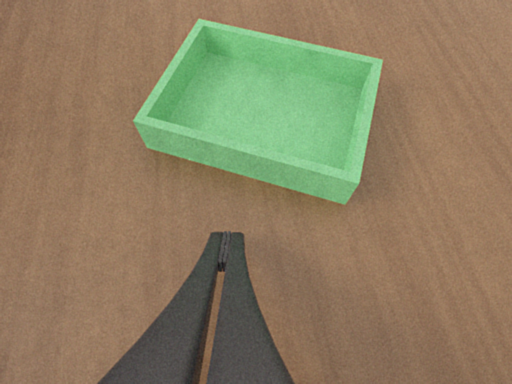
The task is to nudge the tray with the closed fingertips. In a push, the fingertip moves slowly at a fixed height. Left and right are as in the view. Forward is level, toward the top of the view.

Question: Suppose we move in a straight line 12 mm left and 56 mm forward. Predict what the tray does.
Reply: It slides, and turns clockwise by about 20° (seen from above).
